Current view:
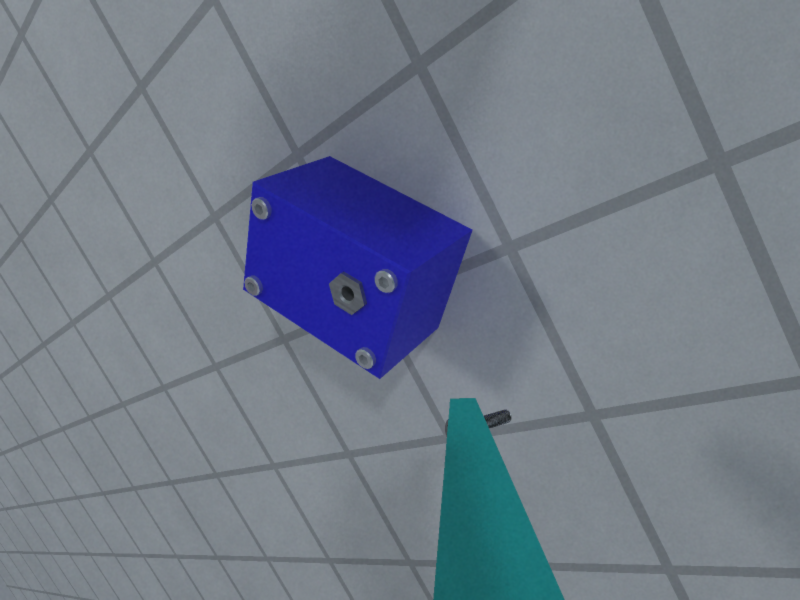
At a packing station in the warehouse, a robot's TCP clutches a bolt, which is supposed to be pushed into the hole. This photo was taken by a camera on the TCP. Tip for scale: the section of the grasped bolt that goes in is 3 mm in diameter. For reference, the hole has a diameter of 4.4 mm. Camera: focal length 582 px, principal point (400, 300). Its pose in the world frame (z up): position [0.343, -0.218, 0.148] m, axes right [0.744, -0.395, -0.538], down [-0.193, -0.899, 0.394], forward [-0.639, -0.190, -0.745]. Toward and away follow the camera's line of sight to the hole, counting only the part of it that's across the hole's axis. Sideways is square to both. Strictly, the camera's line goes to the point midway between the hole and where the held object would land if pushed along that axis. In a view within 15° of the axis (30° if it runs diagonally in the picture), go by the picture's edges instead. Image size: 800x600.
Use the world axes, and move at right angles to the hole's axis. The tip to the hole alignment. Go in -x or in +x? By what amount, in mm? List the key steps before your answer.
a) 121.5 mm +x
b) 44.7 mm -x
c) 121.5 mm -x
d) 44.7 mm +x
Move down in the image ≈ -47.5 mm, along [0.40, -0.92, 0.00]
Move away from the camera ≈ 27.9 mm, along [-0.92, -0.40, 0.00]
x: -47.5 × 0.4 + 27.9 × -0.92 = -44.7 mm
Final answer: b
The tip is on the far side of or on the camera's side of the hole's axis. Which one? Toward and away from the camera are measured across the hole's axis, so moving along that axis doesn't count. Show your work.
Tip at (506, 416), hole at (346, 294)
Gap along the axis ≈ 15.3 mm
Pushed straight in, it lands at (532, 380)
Its miss has a component of 82.0 px towards the camera
Scale that way ≈ 2.94 px/mm
Offset = 82.0 / 2.94 = 27.9 mm
Final answer: camera's side
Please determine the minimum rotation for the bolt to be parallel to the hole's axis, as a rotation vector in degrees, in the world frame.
[22, 9, 0]
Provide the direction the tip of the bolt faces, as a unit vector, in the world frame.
[0.16, -0.37, -0.92]
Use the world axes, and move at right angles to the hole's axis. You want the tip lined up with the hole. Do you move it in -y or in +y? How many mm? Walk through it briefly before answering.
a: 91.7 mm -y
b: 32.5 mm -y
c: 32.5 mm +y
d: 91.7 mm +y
Move down in the image ≈ -47.5 mm, along [0.40, -0.92, 0.00]
Move away from the camera ≈ 27.9 mm, along [-0.92, -0.40, 0.00]
y: -47.5 × -0.92 + 27.9 × -0.4 = 32.5 mm
Final answer: c
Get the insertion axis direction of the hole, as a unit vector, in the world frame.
[0.00, 0.00, -1.00]
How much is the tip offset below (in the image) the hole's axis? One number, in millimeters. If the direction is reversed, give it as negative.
+47.5
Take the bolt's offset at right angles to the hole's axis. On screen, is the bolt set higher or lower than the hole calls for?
lower
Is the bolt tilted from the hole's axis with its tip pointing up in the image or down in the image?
down
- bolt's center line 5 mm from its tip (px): (491, 420)
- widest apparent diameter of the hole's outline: 16 px
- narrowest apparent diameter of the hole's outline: 11 px
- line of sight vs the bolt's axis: 41°
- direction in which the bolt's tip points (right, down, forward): [0.76, -0.06, 0.65]
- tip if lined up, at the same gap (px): (309, 317)
